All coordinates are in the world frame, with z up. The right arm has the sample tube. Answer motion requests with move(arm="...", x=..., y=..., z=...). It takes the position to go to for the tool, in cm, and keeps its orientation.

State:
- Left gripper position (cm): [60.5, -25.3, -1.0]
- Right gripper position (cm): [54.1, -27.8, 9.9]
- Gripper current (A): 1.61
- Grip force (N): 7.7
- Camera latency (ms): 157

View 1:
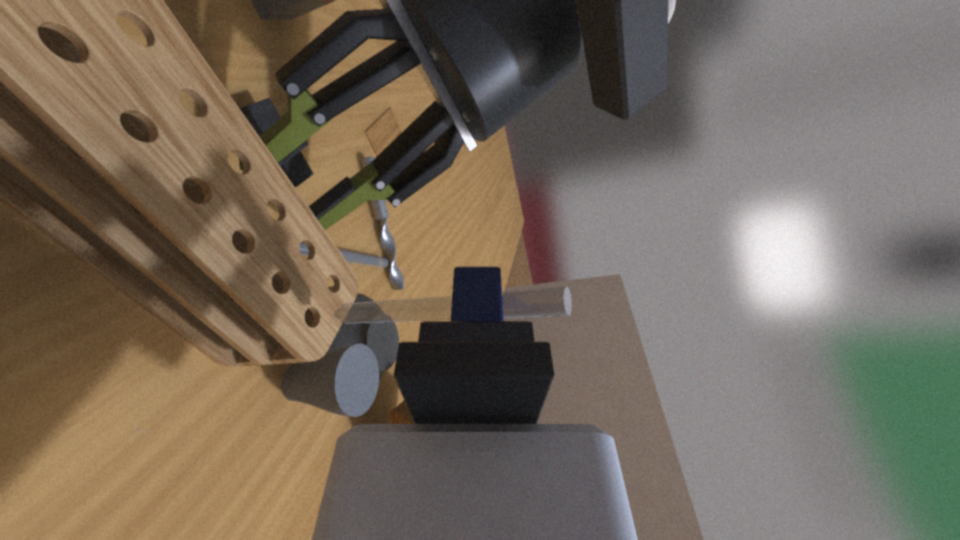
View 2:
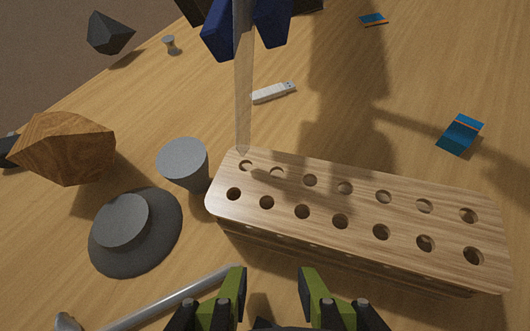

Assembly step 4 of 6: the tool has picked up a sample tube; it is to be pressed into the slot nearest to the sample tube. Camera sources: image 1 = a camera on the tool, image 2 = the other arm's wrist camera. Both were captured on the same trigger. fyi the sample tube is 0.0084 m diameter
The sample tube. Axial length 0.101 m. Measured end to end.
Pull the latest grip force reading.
7.7 N

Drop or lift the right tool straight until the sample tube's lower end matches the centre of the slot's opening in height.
move(arm="right", x=54.1, y=-27.8, z=8.7)
